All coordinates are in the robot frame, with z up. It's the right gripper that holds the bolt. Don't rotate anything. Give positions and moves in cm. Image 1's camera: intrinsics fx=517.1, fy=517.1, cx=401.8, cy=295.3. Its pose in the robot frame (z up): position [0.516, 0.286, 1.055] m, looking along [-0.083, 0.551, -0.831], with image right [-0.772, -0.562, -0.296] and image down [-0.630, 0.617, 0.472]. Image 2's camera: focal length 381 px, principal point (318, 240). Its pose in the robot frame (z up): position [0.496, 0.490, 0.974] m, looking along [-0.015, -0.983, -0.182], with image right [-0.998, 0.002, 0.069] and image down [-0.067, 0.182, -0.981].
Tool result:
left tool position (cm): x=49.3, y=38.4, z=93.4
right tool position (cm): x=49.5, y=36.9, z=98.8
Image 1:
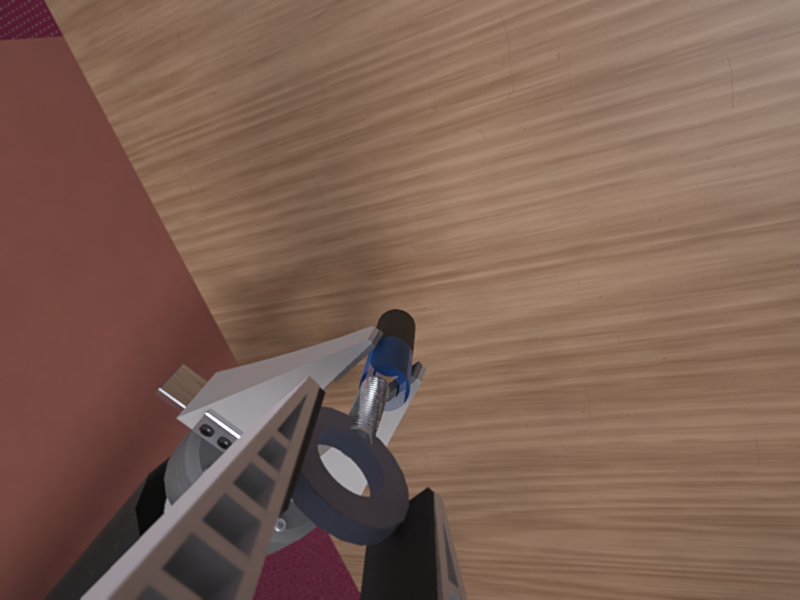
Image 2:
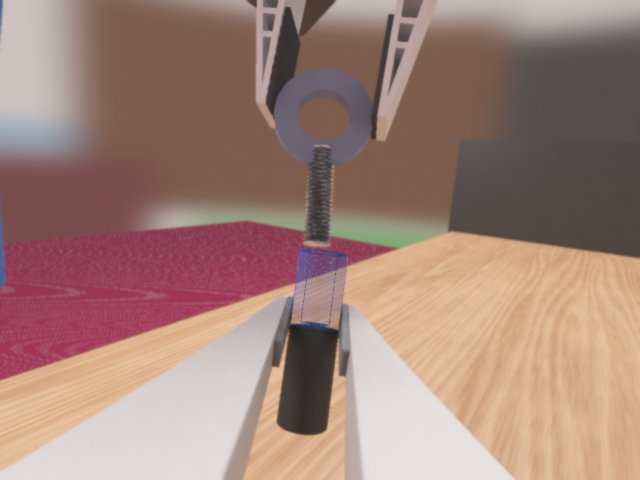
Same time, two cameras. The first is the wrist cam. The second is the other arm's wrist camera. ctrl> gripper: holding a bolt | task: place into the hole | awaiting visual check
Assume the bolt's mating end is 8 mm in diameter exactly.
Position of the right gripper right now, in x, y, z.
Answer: x=49.5, y=36.9, z=98.8
